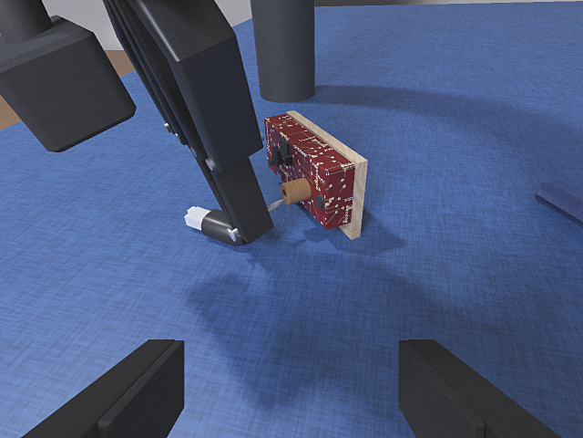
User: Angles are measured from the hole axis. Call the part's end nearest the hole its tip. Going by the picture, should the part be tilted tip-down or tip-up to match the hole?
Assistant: tip-down
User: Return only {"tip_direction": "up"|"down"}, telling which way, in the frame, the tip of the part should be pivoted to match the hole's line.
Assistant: {"tip_direction": "down"}
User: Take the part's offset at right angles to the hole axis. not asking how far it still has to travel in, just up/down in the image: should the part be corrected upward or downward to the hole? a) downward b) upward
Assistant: b
